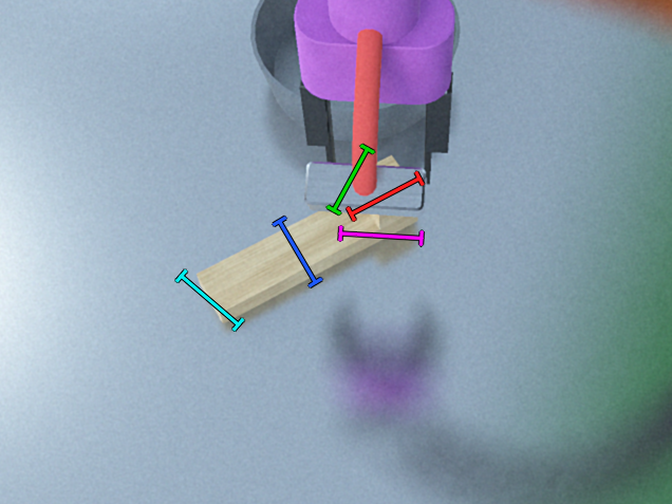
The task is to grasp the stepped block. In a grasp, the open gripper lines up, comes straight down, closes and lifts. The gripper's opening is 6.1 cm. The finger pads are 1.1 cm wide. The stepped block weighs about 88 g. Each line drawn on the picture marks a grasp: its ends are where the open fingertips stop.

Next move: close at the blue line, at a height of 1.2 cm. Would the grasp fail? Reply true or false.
false
